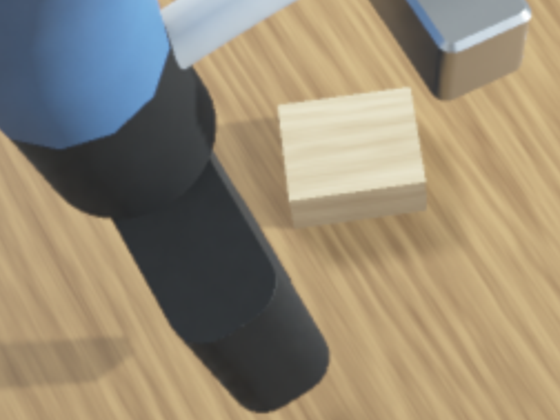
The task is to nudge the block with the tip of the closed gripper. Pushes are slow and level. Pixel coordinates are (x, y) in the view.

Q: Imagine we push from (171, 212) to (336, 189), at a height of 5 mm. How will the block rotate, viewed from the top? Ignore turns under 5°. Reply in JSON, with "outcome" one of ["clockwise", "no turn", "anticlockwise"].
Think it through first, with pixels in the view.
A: In the view, it goes mostly right.
The center of mass is at (352, 157). Projected to the push's height, it's at (353, 164).
The push's line passes below the center of mass.
Pushing right, below the center of mass, turns it counterclockwise.
Answer: {"outcome": "anticlockwise"}
